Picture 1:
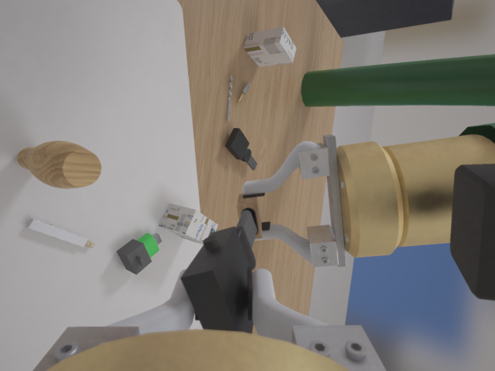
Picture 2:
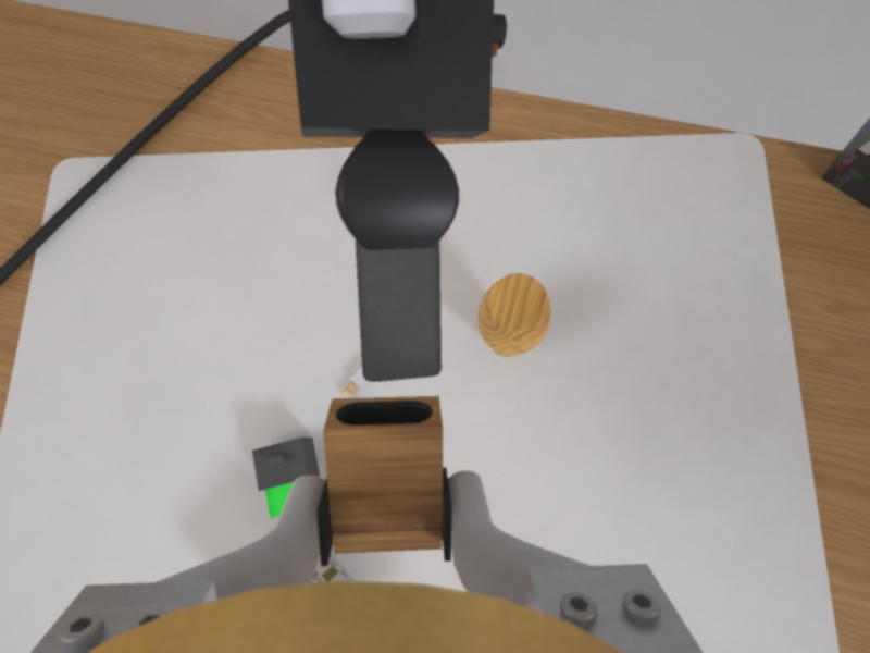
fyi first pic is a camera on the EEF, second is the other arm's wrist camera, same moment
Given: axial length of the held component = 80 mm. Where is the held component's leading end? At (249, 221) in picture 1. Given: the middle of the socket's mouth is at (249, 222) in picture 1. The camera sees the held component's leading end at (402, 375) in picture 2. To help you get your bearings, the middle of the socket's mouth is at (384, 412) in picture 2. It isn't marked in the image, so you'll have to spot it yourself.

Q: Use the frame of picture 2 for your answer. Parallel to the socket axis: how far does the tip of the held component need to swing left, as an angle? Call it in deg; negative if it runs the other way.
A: 0

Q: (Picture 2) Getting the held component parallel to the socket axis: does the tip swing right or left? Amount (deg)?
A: 0°

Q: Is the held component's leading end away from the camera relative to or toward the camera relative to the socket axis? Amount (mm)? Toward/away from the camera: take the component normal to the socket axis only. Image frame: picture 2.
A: Toward, 1.0 mm

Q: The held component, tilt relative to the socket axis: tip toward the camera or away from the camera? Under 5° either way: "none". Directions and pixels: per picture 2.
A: Toward

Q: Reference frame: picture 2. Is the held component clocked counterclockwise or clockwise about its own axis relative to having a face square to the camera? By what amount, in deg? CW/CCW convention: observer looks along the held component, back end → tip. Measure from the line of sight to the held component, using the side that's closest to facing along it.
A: Counterclockwise, 9°

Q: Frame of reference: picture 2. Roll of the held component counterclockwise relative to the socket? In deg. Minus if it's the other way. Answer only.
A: +10

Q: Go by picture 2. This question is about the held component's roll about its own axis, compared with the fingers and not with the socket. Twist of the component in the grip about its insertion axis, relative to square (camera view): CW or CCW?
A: CCW

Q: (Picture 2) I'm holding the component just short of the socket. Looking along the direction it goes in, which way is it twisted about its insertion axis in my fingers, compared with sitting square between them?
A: Counterclockwise

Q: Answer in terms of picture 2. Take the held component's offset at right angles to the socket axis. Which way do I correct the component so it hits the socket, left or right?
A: left

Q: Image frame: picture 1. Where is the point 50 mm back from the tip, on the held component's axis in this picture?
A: (233, 267)

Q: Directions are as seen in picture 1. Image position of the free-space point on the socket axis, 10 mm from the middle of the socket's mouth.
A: (249, 228)

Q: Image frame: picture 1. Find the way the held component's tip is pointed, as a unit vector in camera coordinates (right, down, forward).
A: [0.15, -0.27, 0.95]

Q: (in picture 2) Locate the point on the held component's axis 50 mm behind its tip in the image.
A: (393, 100)

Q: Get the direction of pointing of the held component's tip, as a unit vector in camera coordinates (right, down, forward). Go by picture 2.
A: [0.02, 0.97, 0.24]

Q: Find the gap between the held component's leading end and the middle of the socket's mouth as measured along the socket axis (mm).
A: 8.7 mm

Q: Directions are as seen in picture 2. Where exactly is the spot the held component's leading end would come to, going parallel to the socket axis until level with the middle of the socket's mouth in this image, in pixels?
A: (403, 414)

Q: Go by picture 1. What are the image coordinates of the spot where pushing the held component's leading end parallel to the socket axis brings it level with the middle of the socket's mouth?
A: (250, 216)

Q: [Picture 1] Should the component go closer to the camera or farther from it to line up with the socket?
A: Farther
